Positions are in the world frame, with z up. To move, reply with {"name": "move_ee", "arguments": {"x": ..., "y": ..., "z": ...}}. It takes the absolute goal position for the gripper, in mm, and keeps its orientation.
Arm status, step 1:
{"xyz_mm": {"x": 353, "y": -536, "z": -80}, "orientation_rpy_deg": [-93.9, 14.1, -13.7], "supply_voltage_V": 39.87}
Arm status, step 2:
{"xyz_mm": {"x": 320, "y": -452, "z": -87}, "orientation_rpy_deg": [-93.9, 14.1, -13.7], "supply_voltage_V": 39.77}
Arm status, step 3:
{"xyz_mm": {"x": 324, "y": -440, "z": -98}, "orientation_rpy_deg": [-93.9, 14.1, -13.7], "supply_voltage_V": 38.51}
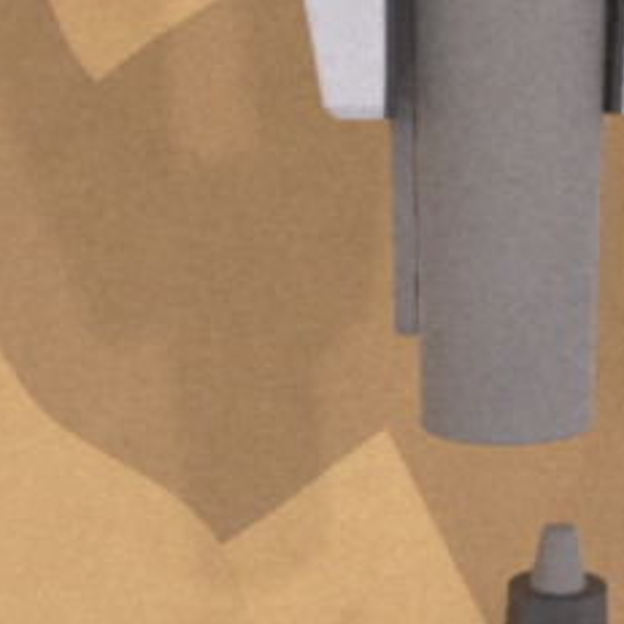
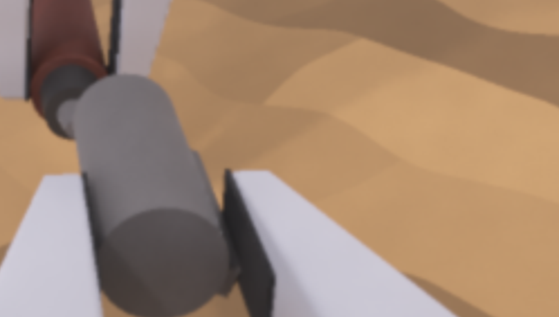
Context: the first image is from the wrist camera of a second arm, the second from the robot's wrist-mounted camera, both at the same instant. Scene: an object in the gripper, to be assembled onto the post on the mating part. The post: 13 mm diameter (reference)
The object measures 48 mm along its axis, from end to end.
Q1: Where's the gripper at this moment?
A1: {"x": 324, "y": -440, "z": -98}
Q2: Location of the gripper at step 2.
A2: {"x": 320, "y": -452, "z": -87}
